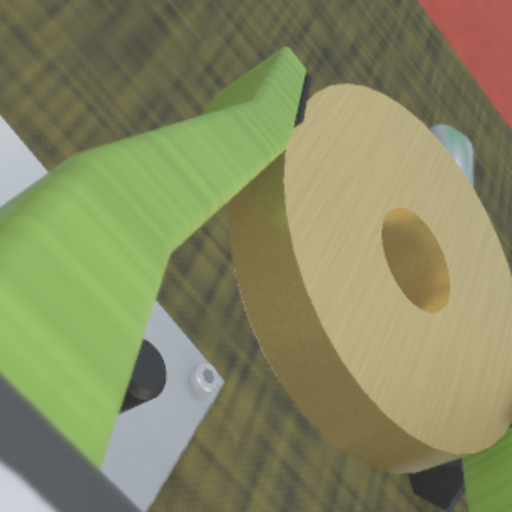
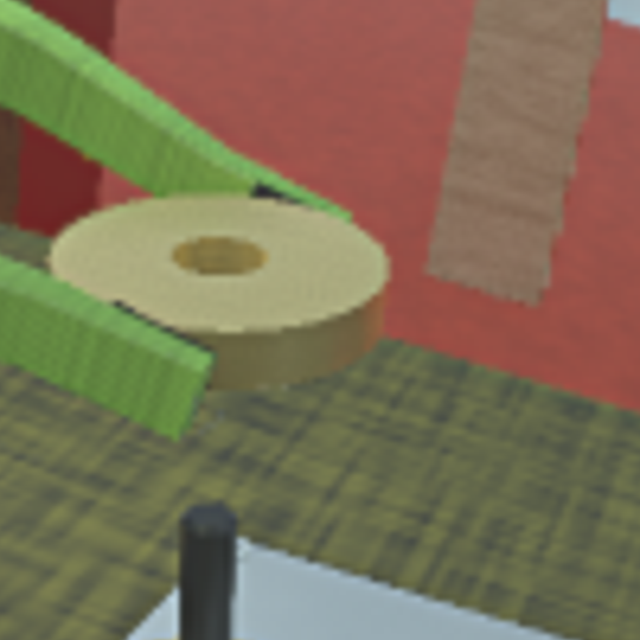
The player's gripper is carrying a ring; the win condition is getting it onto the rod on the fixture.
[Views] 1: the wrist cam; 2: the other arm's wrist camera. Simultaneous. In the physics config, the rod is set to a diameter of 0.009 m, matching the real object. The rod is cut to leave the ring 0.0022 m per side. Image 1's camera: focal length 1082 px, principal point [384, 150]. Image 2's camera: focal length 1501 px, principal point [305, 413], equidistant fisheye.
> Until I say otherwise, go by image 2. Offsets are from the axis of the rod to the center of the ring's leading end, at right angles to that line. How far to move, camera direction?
3.5 mm away from the camera.

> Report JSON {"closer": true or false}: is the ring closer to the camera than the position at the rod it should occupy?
{"closer": true}
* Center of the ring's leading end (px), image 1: [361, 283]
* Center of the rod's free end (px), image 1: [146, 366]
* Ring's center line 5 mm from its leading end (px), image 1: [393, 269]
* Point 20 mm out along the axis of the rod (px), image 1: [250, 316]
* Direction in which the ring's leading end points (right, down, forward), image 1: [-0.78, 0.40, 0.48]
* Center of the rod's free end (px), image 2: [209, 513]
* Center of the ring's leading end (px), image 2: [217, 312]
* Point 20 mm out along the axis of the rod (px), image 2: [214, 399]
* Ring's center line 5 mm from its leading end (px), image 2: [218, 279]
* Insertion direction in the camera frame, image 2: [-0.06, 0.87, 0.48]
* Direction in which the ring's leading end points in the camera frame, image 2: [-0.05, 0.87, 0.49]
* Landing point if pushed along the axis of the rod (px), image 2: [209, 526]
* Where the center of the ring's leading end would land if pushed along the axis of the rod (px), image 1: [165, 375]
